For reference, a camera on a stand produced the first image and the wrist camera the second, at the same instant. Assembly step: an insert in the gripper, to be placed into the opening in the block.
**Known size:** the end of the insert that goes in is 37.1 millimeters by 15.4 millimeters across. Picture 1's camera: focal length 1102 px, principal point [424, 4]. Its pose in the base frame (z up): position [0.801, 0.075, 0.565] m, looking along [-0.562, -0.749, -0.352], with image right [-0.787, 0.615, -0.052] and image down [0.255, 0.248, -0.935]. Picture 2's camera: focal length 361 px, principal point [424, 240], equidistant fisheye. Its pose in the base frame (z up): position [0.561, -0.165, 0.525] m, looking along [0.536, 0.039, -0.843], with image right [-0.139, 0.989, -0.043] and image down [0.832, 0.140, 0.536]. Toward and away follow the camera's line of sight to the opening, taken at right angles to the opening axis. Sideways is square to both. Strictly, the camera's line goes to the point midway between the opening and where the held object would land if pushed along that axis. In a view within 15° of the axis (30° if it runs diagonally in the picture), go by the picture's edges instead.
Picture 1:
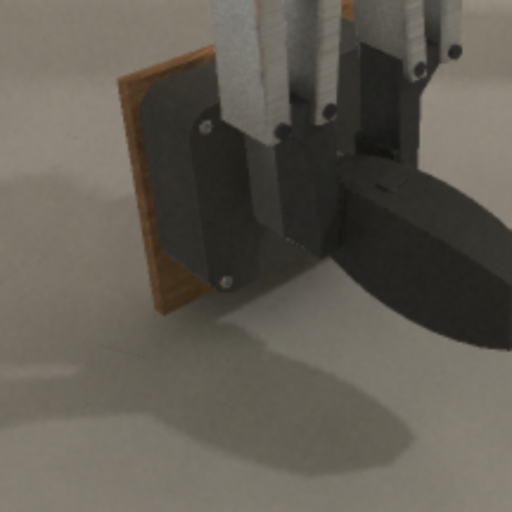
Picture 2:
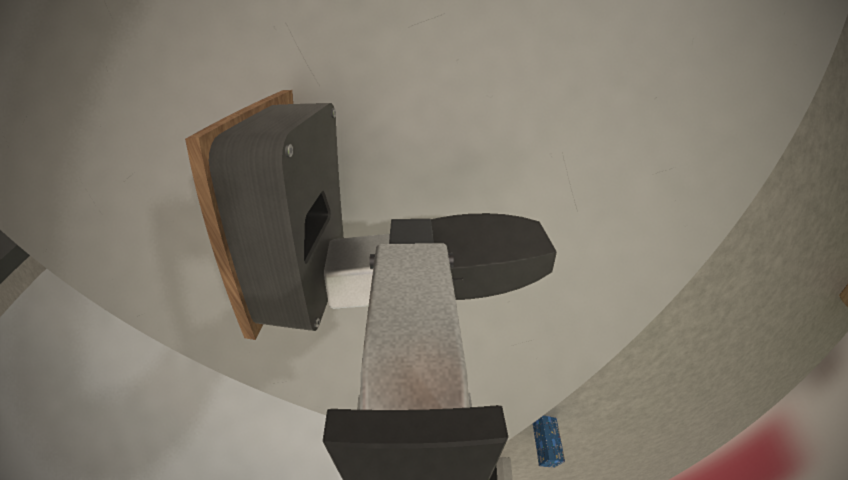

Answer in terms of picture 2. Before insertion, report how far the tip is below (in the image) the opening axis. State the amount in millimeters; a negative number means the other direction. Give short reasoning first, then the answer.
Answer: Tip at [330, 267], opening at [317, 221]
Gap along the axis ≈ 4.7 mm
Pushed straight in, it lands at [320, 267]
Its miss has a component of 45.6 px down in the image
Scale that way ≈ 2.31 px/mm
Offset = 45.6 / 2.31 = 19.7 mm
Answer: +19.7
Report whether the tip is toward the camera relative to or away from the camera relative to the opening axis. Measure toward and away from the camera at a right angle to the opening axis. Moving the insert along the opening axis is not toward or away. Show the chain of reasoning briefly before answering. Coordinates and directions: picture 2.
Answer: Picture 2: tip at [330, 267], opening at [317, 221]
Picture 1: tip at [266, 161], opening at [313, 142]
Let g be the gap along the axis, d the offset away from picture 2's camera, and s the offset downward in picture 2
s ≈ 19.7 mm
In picture 2 it looks 6.9 mm out along the axis: 0.95 g + 0.31 d - 0.02 s = 6.9
In picture 1 it looks 11.8 mm across the axis (down is positive): 0.99 d + 0.12 s = 11.8
Solving: g = 4.6 mm, d = 9.5 mm
Answer: Away
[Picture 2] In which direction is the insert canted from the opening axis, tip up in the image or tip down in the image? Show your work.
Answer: Tip at [330, 267]
50 mm back along its center line: [443, 257]
If it were straight, that would be at [443, 275]
The difference has a component of 18.0 px up in the image
At about 2.29 px/mm, that's 18.0 / 2.29 = 7.9 mm
Its rear end leans asin(7.9 / 50) = 9° that way, so its tip points down in the image
Answer: Down
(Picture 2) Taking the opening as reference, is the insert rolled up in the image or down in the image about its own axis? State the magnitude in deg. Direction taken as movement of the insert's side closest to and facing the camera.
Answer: Down, 5°
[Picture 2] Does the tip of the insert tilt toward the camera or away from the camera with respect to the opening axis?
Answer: Toward
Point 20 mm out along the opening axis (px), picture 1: [352, 161]
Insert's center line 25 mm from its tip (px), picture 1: [324, 194]
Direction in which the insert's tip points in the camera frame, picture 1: [-0.76, -0.30, 0.57]
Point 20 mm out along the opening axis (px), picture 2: [363, 223]
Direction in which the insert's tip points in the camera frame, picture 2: [-0.99, 0.10, -0.03]
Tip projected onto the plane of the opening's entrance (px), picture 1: [257, 157]
